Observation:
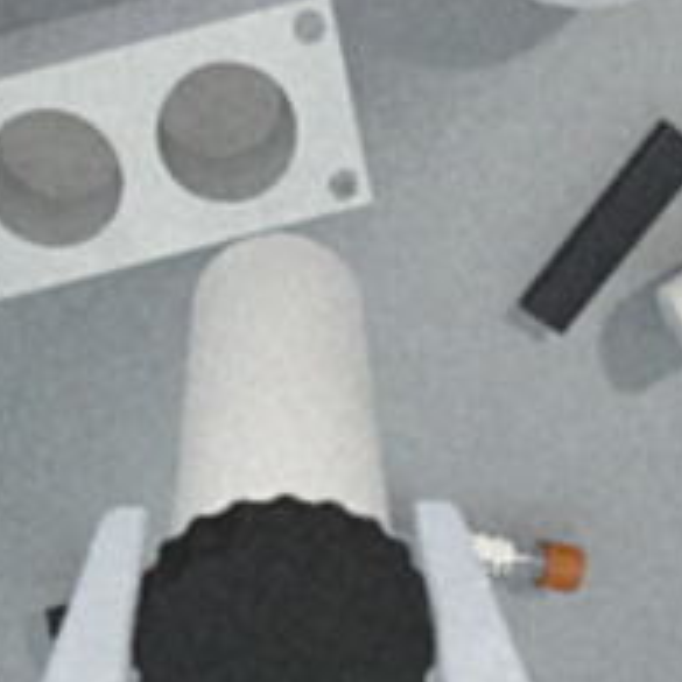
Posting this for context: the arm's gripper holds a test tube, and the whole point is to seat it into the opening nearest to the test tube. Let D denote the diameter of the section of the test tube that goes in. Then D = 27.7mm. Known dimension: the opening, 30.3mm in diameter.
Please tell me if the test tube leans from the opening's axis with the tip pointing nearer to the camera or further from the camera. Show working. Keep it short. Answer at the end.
If it were straight, the test tube would be seen about 22° from end-on
It's seen about 28° from end-on
Its back end leans 28 - 22 = 6° further from the camera, so its tip points nearer to the camera
So: nearer
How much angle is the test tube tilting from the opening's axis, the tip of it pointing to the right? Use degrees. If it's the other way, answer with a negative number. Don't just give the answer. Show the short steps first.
Tip at [277, 308]
50 mm back along its center line: [280, 487]
If it were straight, that would be at [311, 450]
The difference has a component of 38.5 px to the left
At about 7.55 px/mm, that's 38.5 / 7.55 = 5.1 mm
Its back end leans asin(5.1 / 50) = 6° that way, so its tip points to the right
So: 6
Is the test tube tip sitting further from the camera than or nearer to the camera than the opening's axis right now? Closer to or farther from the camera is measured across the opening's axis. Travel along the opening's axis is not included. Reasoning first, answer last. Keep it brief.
Tip at [277, 308], opening at [227, 134]
Gap along the axis ≈ 78.3 mm
Pushed straight in, it lands at [244, 172]
Its miss has a component of 41.4 px further from the camera
Scale that way ≈ 4.64 px/mm
Offset = 41.4 / 4.64 = 8.9 mm
So: further
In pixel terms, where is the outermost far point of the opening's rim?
[243, 201]
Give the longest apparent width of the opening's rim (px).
143 px
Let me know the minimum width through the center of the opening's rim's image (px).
141 px
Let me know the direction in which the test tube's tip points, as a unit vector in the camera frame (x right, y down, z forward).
[-0.03, -0.59, 0.80]
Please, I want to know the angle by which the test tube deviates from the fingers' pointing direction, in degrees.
0°
